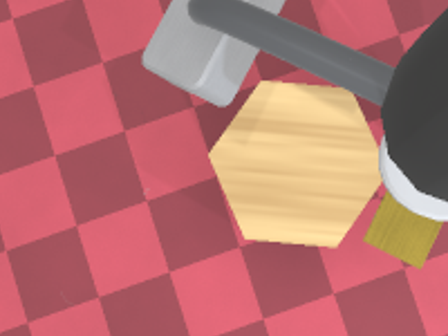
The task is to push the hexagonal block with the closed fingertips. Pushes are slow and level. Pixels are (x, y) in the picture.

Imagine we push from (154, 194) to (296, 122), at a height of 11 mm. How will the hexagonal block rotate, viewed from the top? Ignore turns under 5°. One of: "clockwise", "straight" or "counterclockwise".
clockwise

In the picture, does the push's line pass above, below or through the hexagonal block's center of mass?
Above it

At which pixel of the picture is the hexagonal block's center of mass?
(300, 164)
